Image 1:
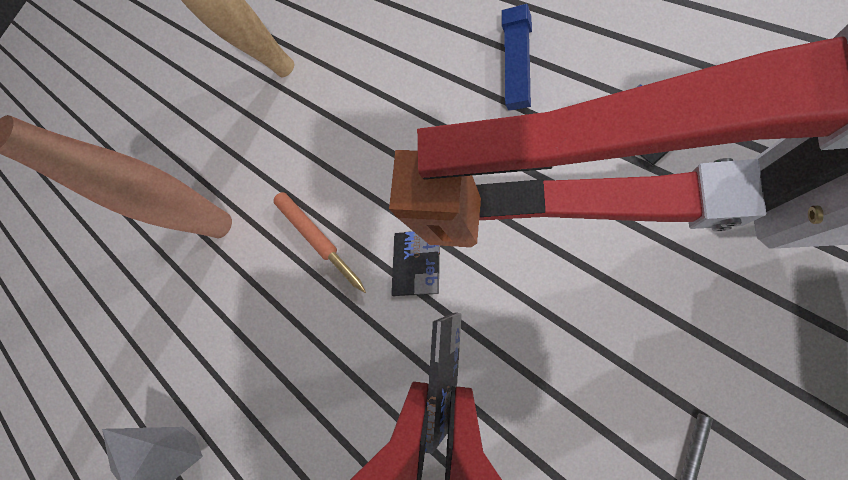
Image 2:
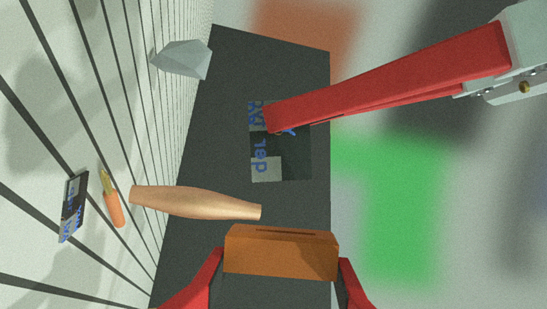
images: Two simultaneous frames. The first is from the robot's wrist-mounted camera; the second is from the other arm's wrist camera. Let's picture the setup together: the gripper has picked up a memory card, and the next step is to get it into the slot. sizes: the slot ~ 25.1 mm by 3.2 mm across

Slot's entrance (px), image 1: (440, 234)
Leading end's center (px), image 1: (448, 316)
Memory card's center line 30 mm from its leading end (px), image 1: (441, 430)
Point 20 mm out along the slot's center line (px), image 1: (434, 308)
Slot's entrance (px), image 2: (285, 232)
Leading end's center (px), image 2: (282, 180)
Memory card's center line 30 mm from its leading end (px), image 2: (278, 105)
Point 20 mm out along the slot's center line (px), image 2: (288, 184)
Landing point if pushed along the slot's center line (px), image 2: (278, 233)
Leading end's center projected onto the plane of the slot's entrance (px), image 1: (455, 236)
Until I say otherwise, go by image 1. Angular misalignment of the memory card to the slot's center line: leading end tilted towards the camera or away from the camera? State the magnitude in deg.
Towards, 7°
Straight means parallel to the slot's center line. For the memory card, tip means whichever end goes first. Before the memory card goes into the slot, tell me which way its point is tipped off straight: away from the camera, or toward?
Toward
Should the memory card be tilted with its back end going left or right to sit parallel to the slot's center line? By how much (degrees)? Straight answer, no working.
Left, 1°
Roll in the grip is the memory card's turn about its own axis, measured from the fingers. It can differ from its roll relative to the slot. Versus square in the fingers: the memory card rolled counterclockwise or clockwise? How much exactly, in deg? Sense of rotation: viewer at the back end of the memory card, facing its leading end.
Counterclockwise, 13°
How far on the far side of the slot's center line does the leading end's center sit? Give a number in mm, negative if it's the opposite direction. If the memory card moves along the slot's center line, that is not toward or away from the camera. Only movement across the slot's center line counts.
2
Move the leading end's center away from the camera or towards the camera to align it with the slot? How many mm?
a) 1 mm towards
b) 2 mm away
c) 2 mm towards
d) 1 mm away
c
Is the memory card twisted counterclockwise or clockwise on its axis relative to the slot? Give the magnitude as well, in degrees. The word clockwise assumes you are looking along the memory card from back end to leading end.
Counterclockwise, 4°
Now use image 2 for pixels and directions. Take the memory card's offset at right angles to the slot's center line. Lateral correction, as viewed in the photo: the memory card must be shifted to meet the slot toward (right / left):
Right
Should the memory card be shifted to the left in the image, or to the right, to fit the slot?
It should be shifted to the right.
